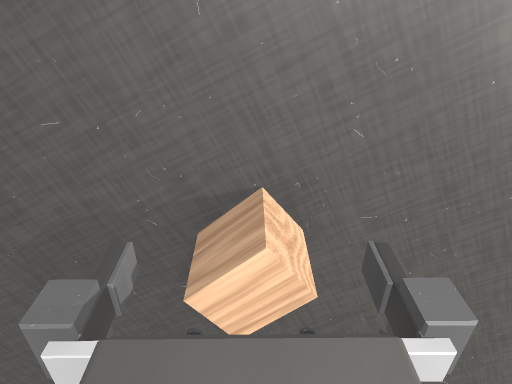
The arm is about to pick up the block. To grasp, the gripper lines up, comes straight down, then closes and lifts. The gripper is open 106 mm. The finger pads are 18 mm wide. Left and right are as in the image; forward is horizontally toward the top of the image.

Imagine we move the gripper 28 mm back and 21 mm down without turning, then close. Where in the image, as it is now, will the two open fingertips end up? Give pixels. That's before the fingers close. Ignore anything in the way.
(156, 268) and (345, 267)

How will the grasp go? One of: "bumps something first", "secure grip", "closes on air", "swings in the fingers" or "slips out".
closes on air

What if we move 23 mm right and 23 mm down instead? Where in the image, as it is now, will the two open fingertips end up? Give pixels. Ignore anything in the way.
(193, 226) and (395, 225)

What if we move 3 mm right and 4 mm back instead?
(144, 262) and (369, 261)
